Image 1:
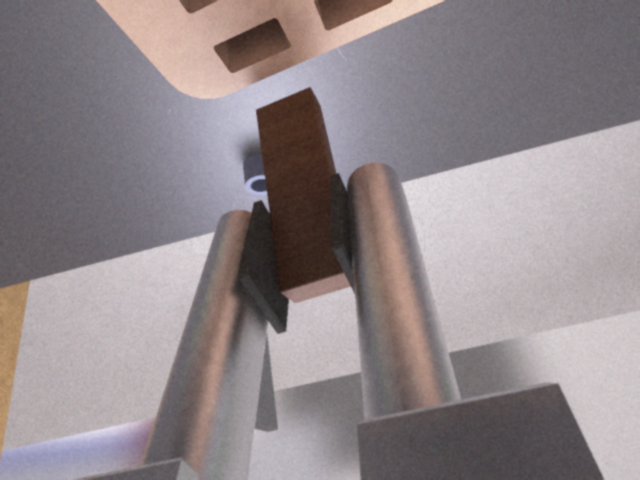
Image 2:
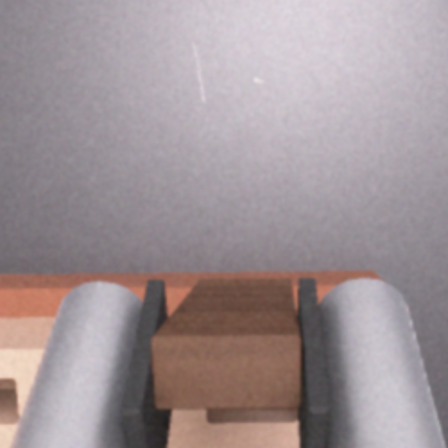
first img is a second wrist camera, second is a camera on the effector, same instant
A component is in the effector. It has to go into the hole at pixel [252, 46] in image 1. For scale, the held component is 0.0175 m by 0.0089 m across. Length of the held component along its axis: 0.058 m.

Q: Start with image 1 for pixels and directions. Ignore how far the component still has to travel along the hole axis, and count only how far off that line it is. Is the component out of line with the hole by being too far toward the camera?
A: No
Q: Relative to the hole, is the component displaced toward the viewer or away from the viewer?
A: Away from the viewer
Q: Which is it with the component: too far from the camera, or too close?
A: Too far from the camera, 19 mm.
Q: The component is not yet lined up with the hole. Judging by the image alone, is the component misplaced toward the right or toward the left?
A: Toward the right
